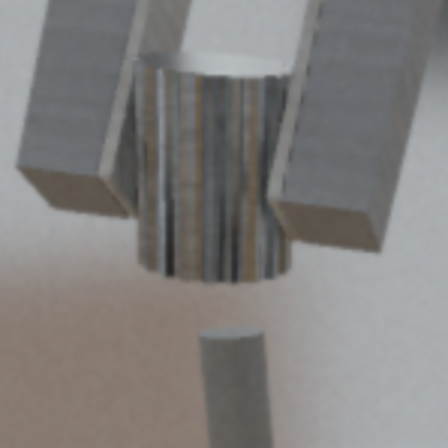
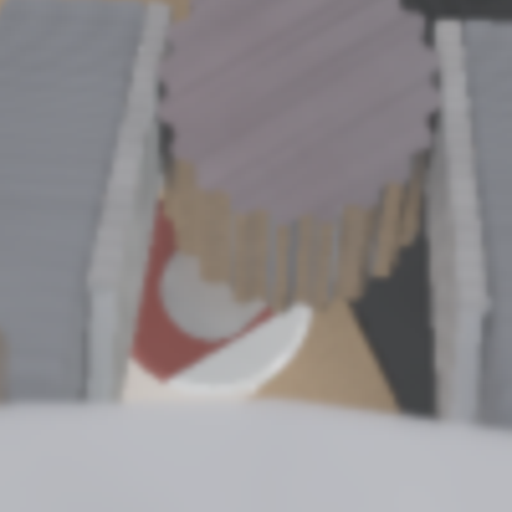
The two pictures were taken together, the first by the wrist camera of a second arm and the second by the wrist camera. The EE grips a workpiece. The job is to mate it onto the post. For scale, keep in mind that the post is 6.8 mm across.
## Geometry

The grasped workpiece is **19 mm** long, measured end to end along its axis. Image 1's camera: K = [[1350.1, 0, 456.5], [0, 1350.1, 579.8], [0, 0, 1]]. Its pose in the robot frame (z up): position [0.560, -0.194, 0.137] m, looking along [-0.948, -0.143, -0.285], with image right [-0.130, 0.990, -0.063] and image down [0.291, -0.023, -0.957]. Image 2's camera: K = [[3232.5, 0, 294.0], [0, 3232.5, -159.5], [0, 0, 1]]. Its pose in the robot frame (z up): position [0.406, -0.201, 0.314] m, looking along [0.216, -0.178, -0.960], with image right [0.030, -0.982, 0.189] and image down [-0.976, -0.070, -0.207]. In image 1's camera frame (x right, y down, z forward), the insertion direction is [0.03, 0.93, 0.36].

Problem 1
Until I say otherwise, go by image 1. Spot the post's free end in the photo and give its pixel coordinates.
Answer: (231, 332)

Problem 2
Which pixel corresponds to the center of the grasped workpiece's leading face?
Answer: (215, 263)

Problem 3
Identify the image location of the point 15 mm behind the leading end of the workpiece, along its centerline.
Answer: (215, 105)

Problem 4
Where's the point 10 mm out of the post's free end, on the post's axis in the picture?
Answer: (222, 231)

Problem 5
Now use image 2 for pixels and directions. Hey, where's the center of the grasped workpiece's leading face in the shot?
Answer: (293, 187)

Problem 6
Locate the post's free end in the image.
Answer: (263, 226)

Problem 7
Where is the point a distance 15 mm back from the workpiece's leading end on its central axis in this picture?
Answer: (297, 107)

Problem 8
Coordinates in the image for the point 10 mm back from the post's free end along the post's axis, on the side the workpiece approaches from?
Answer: (287, 197)

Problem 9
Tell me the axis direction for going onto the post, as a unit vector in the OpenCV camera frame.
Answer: [-0.15, 0.28, 0.95]

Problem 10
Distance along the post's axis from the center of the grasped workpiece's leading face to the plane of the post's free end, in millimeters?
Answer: 7.1 mm

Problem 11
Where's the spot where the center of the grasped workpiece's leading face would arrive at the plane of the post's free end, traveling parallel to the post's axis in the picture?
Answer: (276, 207)

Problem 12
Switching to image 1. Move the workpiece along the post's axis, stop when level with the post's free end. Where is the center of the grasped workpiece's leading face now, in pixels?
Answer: (221, 334)

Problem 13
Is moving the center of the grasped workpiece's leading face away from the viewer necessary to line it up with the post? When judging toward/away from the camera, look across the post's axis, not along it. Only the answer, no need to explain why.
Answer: yes

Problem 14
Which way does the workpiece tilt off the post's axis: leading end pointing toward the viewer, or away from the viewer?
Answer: away

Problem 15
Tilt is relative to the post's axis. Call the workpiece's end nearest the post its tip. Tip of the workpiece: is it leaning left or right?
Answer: Left.

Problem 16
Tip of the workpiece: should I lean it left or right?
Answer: Right.

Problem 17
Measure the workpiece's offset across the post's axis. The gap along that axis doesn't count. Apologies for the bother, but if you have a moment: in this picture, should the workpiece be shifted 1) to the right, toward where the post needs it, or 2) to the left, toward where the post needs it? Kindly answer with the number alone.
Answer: 1
